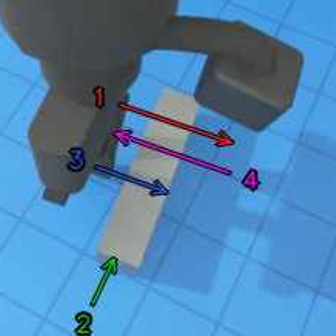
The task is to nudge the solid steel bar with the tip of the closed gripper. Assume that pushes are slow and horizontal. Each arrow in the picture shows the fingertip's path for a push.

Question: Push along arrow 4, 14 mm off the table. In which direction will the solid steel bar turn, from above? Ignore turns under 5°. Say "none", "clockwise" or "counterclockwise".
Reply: counterclockwise

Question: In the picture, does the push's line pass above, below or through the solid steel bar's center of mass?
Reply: Above it

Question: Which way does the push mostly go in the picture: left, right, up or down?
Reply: left

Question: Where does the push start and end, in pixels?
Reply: From [229, 173] to [116, 133]
